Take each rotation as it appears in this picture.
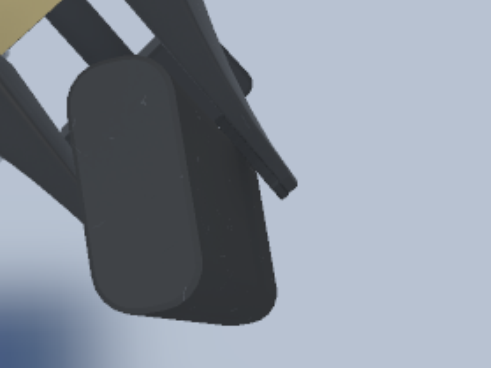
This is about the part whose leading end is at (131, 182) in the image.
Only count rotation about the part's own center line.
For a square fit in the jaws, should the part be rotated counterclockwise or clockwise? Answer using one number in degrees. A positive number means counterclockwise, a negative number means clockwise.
30
